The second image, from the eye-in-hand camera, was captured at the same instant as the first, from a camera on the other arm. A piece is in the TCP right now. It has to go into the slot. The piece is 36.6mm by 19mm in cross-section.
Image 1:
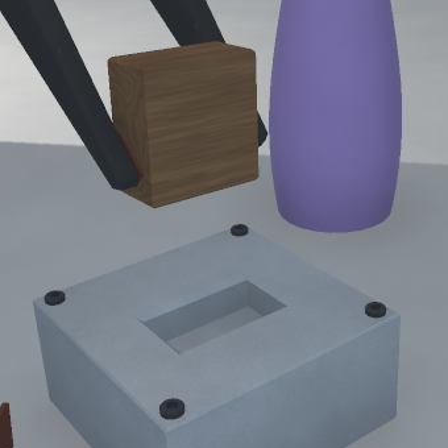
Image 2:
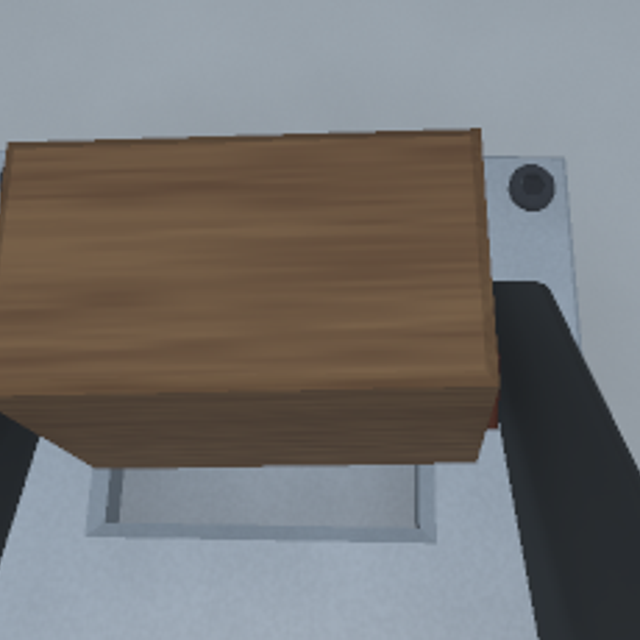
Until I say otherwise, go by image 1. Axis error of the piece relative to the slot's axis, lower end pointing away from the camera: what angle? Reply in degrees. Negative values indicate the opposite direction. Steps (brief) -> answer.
If it were straight, the piece would be seen about 66° from end-on
It's seen about 70° from end-on
Its top leans 70 - 66 = 4° away from the camera, so its lower end points toward the camera
So: -4
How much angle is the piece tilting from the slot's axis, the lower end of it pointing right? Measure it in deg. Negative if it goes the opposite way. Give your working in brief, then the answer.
Lower end at [189, 186]
30 mm back along its center line: [184, 85]
If it were straight, that would be at [182, 87]
The difference has a component of 2.0 px right
At about 3.59 px/mm, that's 2.0 / 3.59 = 0.6 mm
Its top leans asin(0.6 / 30) = 1° that way, so its lower end points left
So: -1
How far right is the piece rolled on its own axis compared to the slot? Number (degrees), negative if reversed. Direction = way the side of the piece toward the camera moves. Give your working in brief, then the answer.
Across its lower end, its midline runs from [138, 200] to [237, 173]
Matched to the slot, that would run from [137, 199] to [238, 173]
So it's rolled about 1° right
So: +1
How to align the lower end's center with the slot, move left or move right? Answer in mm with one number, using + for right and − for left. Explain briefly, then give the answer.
Lower end at [189, 186], slot at [216, 309]
Gap along the axis ≈ 43.0 mm
Pushed straight in, it lands at [199, 310]
Its miss has a component of 17.1 px left
Scale that way ≈ 3.18 px/mm
Offset = 17.1 / 3.18 = 5.4 mm
So: +5.4
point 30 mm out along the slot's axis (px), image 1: [210, 224]
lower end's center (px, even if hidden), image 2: [286, 366]
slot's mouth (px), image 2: [265, 429]
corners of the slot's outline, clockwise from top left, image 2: [121, 340], [417, 345], [420, 525], [102, 520]
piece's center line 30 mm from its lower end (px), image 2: [251, 287]
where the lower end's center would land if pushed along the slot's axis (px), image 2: [300, 451]
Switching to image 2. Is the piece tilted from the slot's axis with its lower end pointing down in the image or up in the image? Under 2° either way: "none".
up
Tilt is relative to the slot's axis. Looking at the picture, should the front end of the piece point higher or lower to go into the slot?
lower
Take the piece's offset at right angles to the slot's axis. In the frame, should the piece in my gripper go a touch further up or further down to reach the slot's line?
up
